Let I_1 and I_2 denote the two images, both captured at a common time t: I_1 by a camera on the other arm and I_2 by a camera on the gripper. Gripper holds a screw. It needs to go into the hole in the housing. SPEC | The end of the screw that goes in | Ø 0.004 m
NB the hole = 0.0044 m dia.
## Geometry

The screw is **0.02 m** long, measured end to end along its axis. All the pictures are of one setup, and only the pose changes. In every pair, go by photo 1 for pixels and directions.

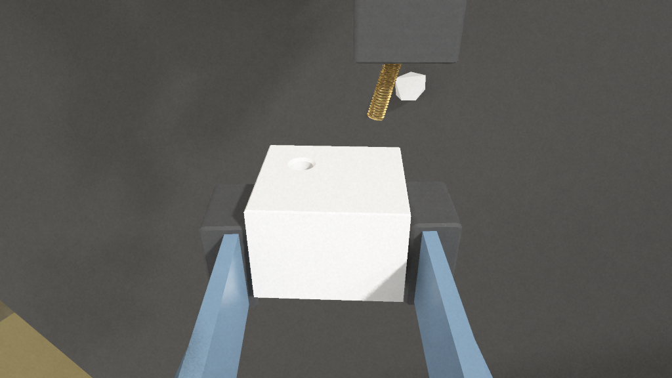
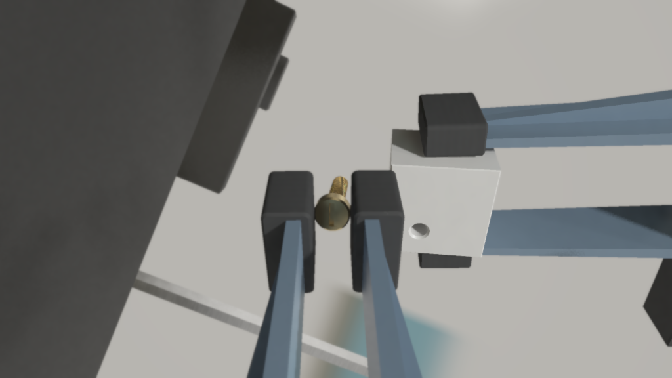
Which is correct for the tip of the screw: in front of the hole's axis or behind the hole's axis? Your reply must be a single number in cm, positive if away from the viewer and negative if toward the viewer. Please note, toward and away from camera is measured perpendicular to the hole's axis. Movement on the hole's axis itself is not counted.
2.0
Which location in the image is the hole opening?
(301, 163)
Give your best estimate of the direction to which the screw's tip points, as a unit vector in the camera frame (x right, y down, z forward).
[-0.25, 0.82, 0.51]
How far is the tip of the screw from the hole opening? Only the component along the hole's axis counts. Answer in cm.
0.2 cm

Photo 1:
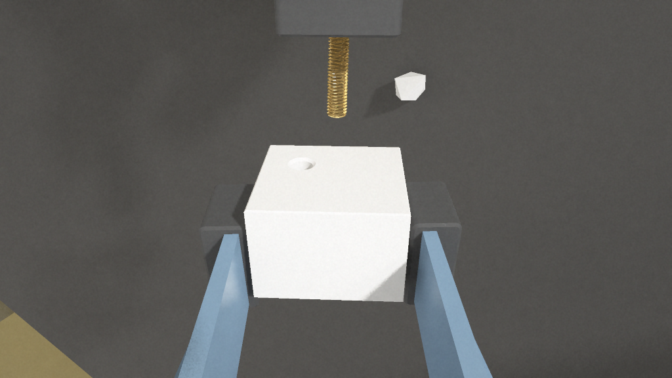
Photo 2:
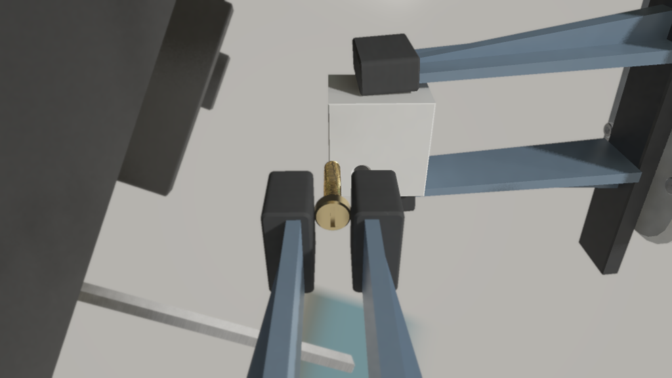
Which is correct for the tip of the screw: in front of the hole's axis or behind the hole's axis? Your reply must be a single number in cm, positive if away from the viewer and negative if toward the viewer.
0.7
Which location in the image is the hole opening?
(301, 163)
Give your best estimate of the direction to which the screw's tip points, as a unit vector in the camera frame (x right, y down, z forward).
[-0.03, 0.86, 0.51]
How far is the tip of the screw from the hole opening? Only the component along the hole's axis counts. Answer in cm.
0.7 cm

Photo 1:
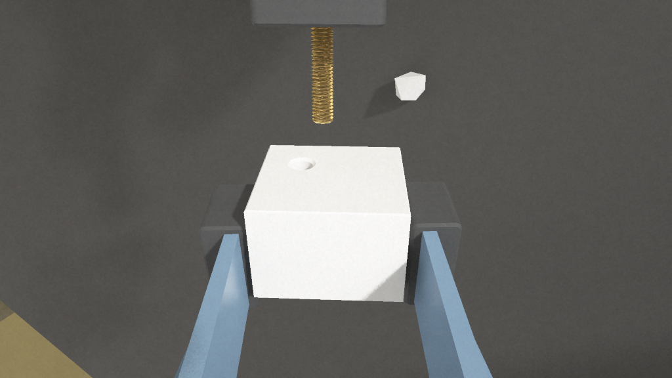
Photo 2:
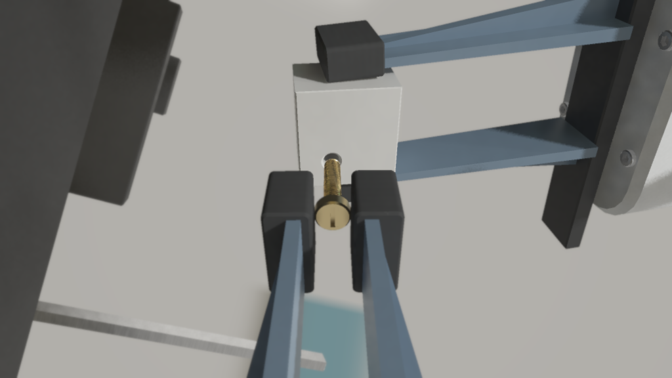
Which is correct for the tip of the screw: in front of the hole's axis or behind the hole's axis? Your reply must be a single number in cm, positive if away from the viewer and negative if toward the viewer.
0.0
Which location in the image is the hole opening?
(301, 163)
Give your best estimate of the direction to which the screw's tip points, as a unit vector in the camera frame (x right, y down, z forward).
[0.00, 0.91, 0.42]
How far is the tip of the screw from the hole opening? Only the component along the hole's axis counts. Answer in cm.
0.9 cm

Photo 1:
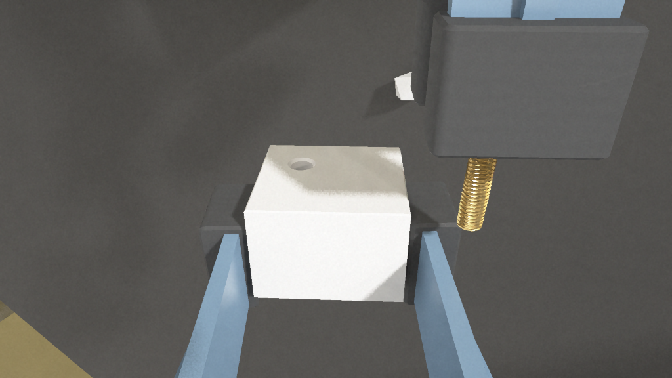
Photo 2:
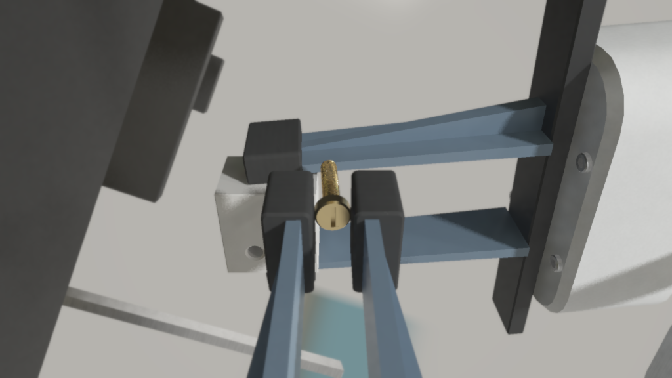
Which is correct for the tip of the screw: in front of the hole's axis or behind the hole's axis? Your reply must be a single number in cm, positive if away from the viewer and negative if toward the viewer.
-1.9
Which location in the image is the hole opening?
(301, 163)
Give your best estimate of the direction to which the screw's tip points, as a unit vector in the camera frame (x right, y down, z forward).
[-0.01, 0.84, 0.55]
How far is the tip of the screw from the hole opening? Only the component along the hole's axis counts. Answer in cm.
0.1 cm

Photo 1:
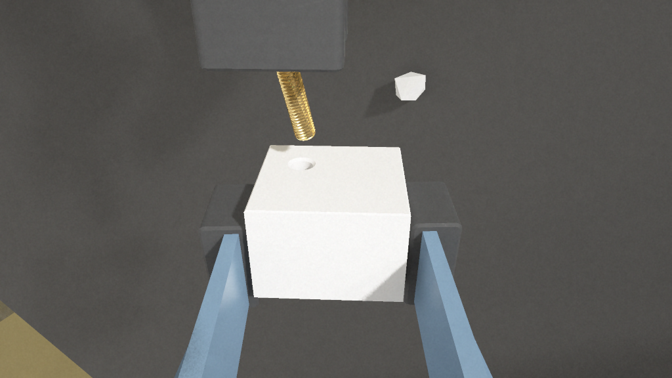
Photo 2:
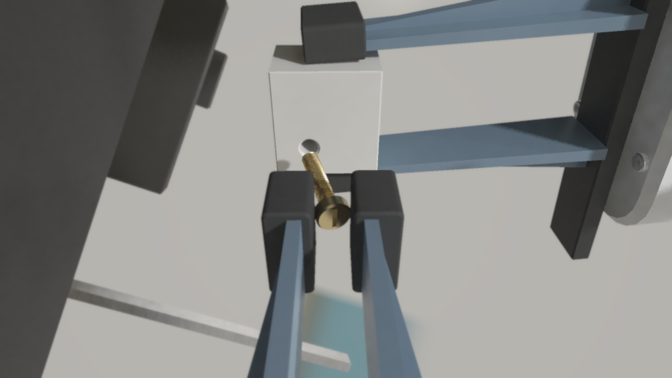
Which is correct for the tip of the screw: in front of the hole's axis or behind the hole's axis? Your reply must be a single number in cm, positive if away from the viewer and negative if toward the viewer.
0.0
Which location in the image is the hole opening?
(301, 163)
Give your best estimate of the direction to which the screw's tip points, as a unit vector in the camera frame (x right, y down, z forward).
[0.16, 0.68, 0.72]
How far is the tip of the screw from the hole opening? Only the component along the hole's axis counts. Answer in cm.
0.6 cm

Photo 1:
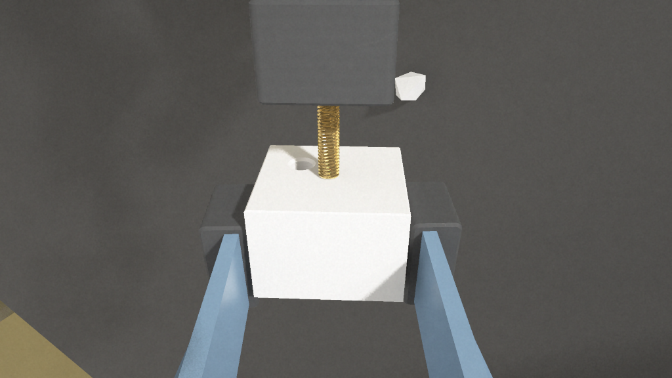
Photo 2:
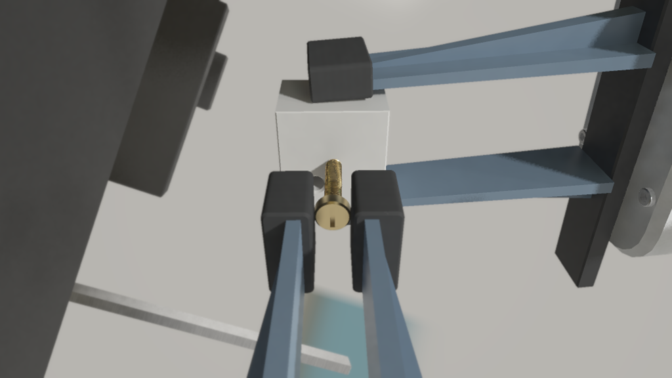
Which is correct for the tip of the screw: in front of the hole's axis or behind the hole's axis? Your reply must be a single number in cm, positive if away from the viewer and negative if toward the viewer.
-0.5
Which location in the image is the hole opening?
(301, 163)
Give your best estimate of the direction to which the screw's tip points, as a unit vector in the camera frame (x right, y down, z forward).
[0.00, 0.87, 0.49]
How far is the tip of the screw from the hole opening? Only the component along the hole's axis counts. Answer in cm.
0.0 cm
